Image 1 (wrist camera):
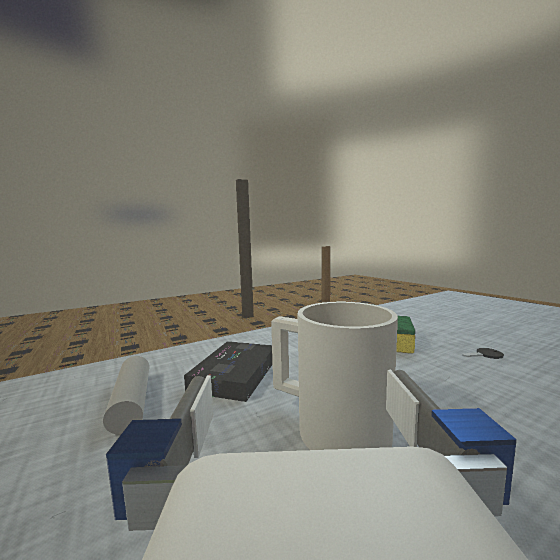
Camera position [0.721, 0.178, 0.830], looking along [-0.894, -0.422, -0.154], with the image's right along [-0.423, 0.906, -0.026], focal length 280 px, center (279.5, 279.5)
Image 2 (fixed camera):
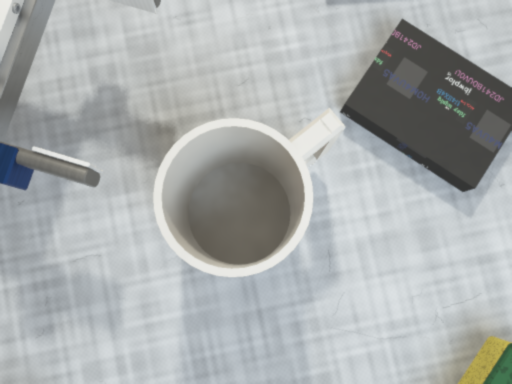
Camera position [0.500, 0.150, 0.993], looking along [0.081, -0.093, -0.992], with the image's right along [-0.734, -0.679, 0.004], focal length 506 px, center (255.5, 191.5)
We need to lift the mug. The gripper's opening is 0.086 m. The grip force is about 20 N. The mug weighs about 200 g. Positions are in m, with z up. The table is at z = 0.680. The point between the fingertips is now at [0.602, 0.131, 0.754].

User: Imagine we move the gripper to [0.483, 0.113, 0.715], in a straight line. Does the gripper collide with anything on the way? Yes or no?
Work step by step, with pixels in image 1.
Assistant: Path of the gripper's tip: [299, 392] to [328, 361]
Height above the table: 0.074 m to 0.035 m
After 0.042 m, a finger hits the mug at [381, 390].
Answer: Yes

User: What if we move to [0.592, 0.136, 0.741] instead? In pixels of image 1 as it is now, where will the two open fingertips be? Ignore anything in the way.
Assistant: [233, 409] and [396, 404]

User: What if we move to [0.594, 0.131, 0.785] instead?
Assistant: [217, 329] and [388, 324]

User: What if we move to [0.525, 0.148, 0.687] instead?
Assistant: [301, 429] and [415, 425]

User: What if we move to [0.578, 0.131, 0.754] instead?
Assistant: [239, 373] and [389, 368]

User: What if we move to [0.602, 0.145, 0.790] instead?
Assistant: [232, 326] and [422, 320]

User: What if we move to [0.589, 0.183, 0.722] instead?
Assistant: [321, 467] and [501, 460]

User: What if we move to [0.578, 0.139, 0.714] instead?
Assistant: [254, 440] and [402, 434]

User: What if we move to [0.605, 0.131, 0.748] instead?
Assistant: [209, 408] and [385, 402]
